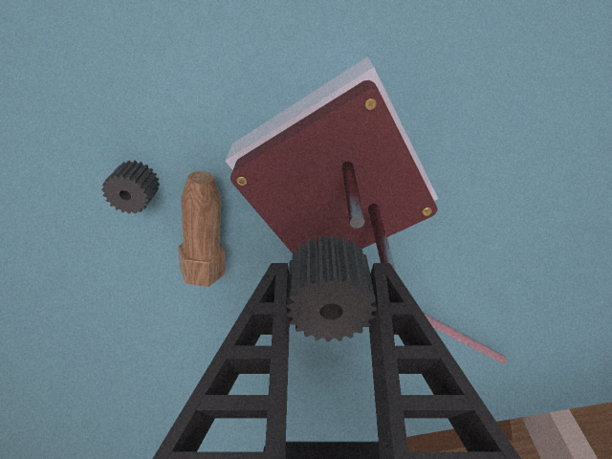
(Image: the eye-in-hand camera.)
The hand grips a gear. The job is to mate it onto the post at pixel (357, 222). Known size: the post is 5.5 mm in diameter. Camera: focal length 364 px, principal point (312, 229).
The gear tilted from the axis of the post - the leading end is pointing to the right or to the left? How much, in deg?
left, 0.5°

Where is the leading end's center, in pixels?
(328, 267)

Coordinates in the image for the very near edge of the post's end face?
(356, 216)

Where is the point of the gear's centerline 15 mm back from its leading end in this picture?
(330, 301)

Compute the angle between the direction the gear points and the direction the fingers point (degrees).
23.2°

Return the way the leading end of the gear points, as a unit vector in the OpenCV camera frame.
[0.00, -0.56, 0.83]

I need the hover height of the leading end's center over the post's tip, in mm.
24.4 mm

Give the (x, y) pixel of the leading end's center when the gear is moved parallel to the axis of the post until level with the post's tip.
(326, 222)

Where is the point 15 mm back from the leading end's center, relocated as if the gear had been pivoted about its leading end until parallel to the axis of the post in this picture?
(330, 302)
